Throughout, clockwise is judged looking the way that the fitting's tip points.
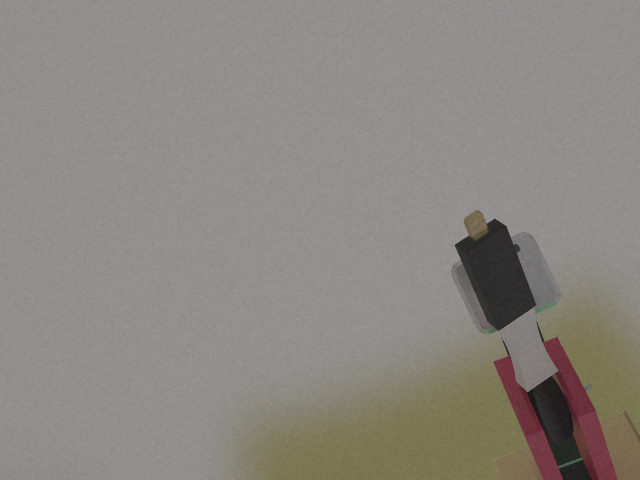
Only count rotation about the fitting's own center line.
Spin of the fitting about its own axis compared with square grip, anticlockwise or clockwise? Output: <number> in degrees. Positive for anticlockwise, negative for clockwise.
-17.6
